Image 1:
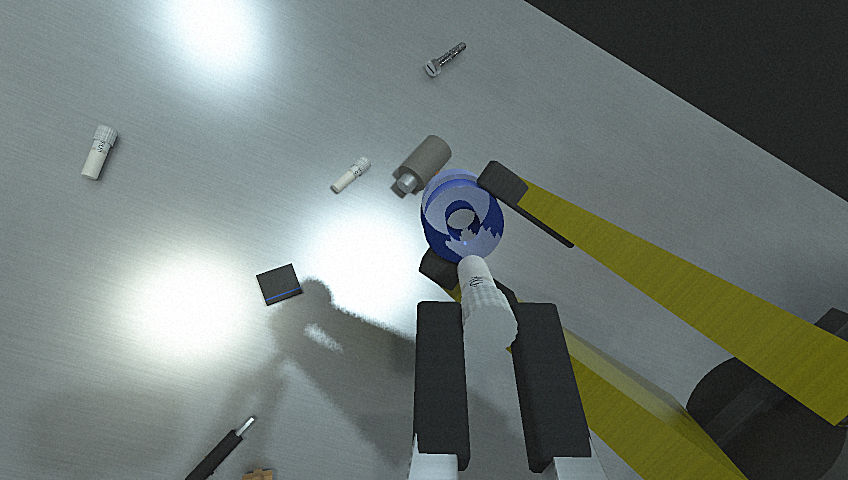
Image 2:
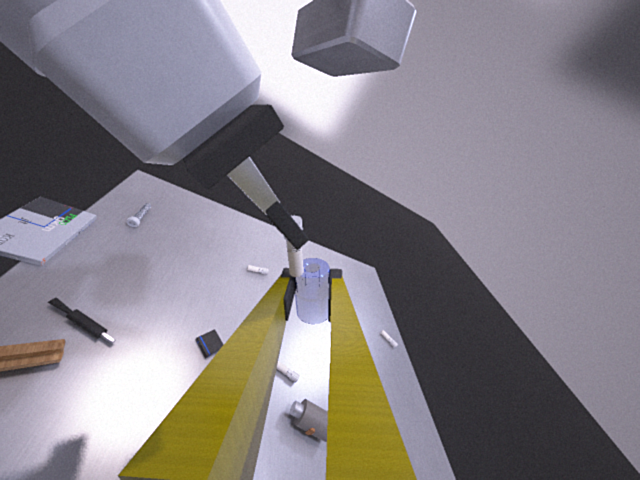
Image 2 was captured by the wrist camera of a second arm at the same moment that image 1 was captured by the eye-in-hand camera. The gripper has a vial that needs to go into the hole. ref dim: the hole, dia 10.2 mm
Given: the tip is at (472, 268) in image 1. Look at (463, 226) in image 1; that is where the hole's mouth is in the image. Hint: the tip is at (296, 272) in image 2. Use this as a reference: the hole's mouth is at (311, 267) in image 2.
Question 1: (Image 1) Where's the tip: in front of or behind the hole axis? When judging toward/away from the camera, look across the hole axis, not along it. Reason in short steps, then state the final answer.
Image 1: tip at (472, 268), hole at (463, 226)
Image 2: tip at (296, 272), hole at (311, 267)
Let g be the gap along the axis, d the offset away from image 1's camera, and s the offset to the right in image 1
s ≈ -1.5 mm
In image 1 it looks 13.0 mm out along the axis: 0.24 g + 0.97 d + 0.03 s = 13.0
In image 2 it looks -3.1 mm out along the axis: 0.81 g - 0.42 d - 0.41 s = -3.1
Solving: g = 2.1 mm, d = 12.9 mm
So: Behind
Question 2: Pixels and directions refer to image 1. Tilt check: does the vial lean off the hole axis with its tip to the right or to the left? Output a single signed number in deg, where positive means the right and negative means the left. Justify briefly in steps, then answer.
Tip at (472, 268)
30 mm back along its center line: (485, 312)
If it were straight, that would be at (485, 312)
The difference has a component of 0.0 px to the left
At about 4.37 px/mm, that's 0.0 / 4.37 = 0.0 mm
Its rear end leans asin(0.0 / 30) = 0° that way
So: 0
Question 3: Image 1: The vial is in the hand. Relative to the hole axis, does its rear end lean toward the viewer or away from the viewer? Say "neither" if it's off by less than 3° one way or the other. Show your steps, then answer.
If it were straight, the vial would be seen about 20° from end-on
It's seen about 20° from end-on
Its rear end leans 20 - 20 = 0°
So: neither
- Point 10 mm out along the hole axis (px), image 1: (466, 234)
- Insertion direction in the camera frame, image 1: [0.03, -0.28, 0.96]
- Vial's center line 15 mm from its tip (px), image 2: (294, 253)
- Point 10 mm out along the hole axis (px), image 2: (311, 255)
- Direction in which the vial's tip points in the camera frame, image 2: [0.03, 0.87, 0.49]
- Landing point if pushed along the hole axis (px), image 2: (296, 275)
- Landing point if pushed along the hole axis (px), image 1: (471, 266)
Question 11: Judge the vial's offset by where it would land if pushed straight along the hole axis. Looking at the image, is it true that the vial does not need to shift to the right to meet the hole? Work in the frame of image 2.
No
